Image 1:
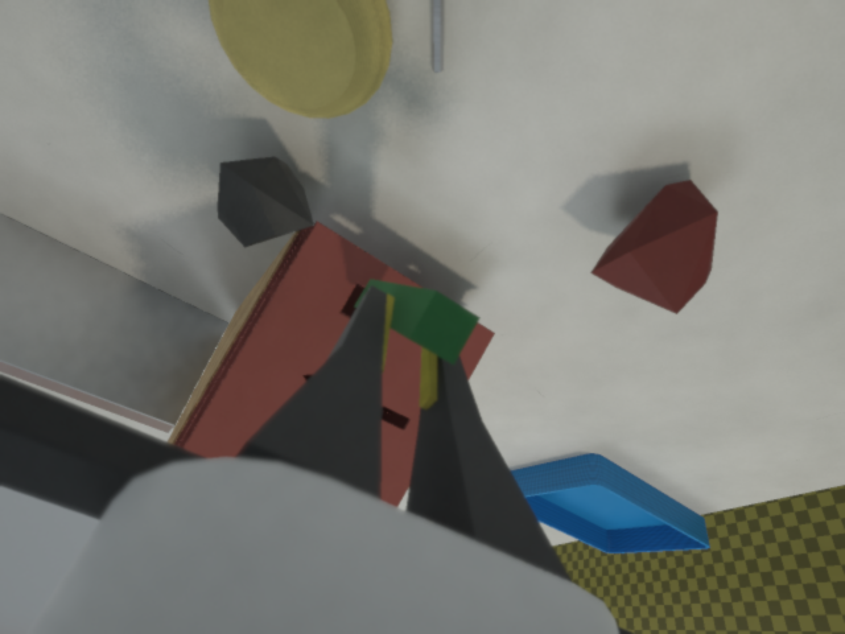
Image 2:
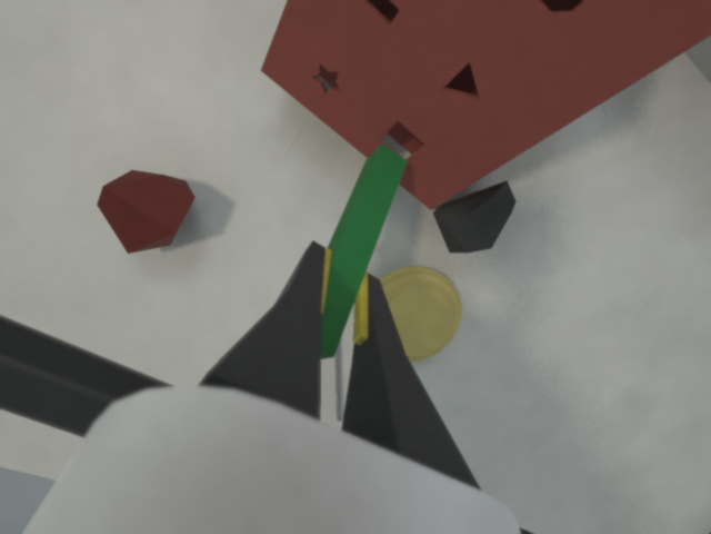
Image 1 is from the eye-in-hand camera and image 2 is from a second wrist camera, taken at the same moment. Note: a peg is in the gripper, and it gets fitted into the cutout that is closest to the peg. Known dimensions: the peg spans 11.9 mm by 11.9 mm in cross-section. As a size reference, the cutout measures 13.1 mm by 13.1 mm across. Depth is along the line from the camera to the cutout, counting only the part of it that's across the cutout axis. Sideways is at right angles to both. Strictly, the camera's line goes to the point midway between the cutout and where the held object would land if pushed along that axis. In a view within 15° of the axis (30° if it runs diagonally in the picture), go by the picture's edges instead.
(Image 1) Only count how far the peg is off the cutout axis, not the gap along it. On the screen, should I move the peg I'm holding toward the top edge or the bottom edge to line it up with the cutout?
bottom

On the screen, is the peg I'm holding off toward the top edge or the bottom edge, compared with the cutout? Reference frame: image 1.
top

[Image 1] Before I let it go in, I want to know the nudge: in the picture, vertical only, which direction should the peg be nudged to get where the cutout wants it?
Down

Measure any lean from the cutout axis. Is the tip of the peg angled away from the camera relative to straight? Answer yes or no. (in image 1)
yes

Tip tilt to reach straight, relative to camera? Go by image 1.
6° toward the camera.

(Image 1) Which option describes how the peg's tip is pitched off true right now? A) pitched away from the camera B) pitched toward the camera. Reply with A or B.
A

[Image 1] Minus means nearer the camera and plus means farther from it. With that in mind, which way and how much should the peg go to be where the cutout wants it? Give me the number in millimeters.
-1.1 mm

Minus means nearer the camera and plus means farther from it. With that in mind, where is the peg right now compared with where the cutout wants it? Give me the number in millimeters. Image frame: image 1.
+1.1 mm
